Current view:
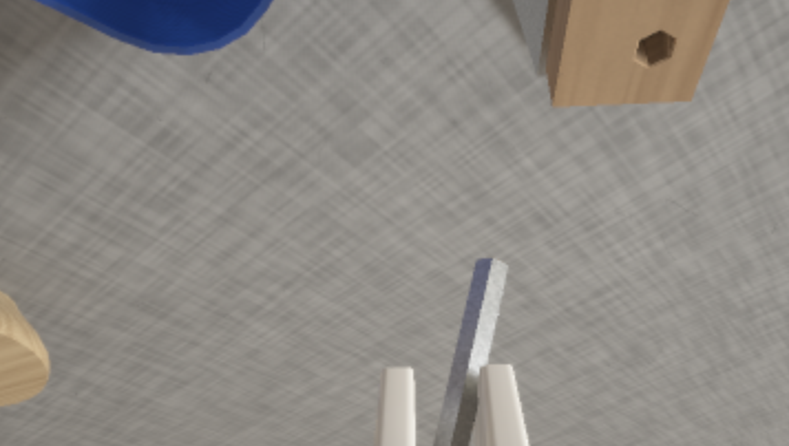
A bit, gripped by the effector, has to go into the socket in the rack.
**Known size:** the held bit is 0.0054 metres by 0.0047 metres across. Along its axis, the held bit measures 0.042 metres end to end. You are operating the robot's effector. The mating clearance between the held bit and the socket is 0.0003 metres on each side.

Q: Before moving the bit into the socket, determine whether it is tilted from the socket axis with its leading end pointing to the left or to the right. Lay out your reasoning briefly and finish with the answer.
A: Leading end at (492, 264)
20 mm back along its center line: (464, 389)
If it were straight, that would be at (503, 382)
The difference has a component of 42.9 px to the left
At about 7.21 px/mm, that's 42.9 / 7.21 = 6.0 mm
Its back end leans asin(6.0 / 20) = 17° that way, so its leading end points to the right
Final answer: right
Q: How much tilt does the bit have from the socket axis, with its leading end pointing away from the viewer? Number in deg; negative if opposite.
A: -5
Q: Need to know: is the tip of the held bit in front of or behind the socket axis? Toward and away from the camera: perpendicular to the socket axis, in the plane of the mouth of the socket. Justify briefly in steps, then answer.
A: Leading end at (492, 264), socket at (654, 49)
Gap along the axis ≈ 32.3 mm
Pushed straight in, it lands at (477, 113)
Its miss has a component of 11.0 px away from the viewer
Scale that way ≈ 5.05 px/mm
Offset = 11.0 / 5.05 = 2.2 mm
Final answer: behind
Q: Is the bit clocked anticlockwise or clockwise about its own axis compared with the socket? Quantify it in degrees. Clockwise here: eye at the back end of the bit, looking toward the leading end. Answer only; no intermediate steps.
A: 0 degrees
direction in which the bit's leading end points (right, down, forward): [0.23, -0.93, 0.29]
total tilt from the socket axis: 18 degrees
